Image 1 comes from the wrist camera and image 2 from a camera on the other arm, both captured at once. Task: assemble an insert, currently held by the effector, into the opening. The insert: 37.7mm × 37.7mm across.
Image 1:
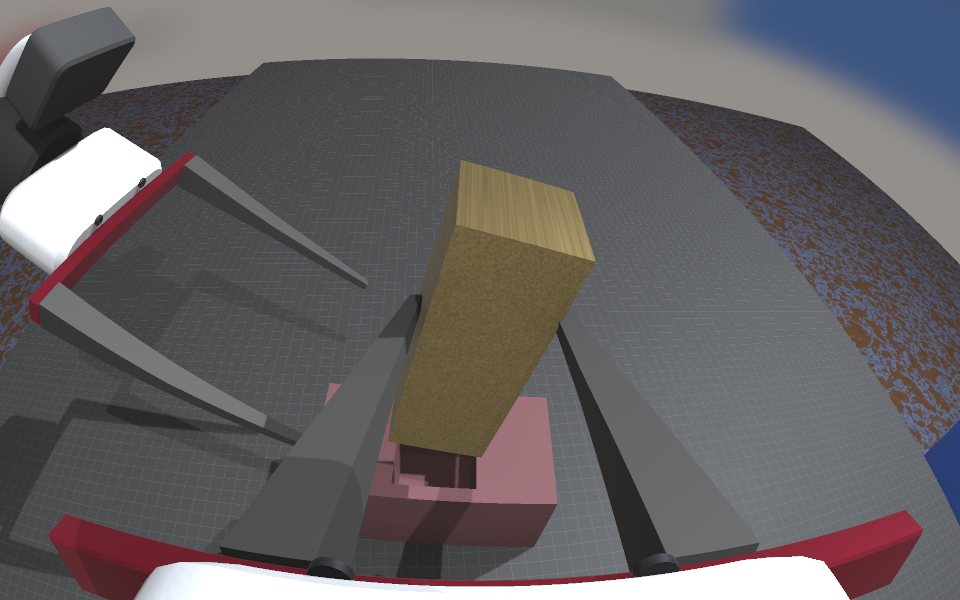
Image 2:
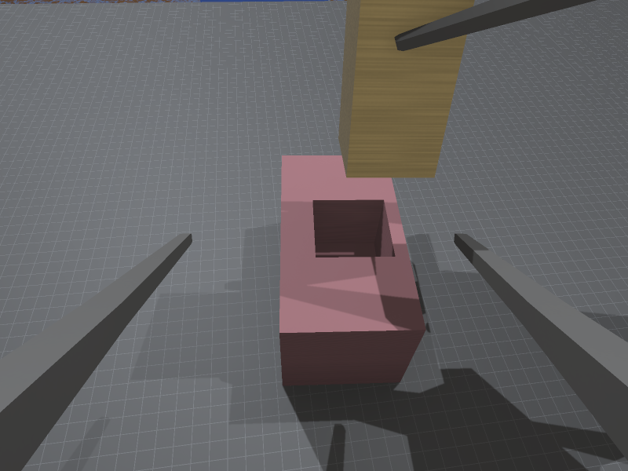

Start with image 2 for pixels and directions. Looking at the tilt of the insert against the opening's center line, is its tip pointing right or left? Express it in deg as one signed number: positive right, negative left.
3
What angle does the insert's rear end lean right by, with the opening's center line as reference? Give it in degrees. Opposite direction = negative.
-3
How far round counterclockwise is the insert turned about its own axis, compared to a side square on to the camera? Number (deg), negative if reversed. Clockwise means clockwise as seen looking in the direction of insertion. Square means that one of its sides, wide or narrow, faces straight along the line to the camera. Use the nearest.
13
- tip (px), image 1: [437, 411]
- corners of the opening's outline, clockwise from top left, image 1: [399, 415], [476, 420], [476, 489], [391, 483]
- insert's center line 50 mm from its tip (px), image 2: [399, 39]
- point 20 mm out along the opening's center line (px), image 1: [436, 429]
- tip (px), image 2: [383, 156]
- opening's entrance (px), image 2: [351, 226]
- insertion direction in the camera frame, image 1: [-0.09, 0.75, 0.66]
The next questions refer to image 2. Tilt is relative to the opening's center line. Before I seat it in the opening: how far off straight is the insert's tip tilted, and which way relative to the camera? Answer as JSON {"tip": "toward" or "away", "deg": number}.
{"tip": "toward", "deg": 11}
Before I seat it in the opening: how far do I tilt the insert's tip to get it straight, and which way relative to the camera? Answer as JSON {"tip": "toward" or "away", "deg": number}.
{"tip": "away", "deg": 11}
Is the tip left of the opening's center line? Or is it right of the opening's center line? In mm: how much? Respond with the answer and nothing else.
right, 9.1 mm
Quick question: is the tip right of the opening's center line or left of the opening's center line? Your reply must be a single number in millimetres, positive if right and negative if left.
9.1
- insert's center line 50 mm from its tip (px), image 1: [471, 330]
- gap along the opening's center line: 48.2 mm
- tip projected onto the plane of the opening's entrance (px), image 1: [435, 467]
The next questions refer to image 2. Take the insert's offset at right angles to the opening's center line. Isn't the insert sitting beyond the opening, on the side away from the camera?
Yes
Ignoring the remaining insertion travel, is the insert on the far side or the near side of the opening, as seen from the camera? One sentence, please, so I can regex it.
It is on the far side.
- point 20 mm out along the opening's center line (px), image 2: [355, 200]
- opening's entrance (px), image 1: [436, 451]
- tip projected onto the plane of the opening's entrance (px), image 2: [369, 226]
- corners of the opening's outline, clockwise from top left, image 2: [312, 200], [383, 199], [395, 256], [315, 257]
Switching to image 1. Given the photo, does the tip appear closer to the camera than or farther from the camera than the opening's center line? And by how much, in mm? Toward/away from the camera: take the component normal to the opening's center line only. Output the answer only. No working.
closer, 9.5 mm
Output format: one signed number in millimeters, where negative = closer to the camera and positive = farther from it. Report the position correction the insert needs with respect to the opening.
9.5
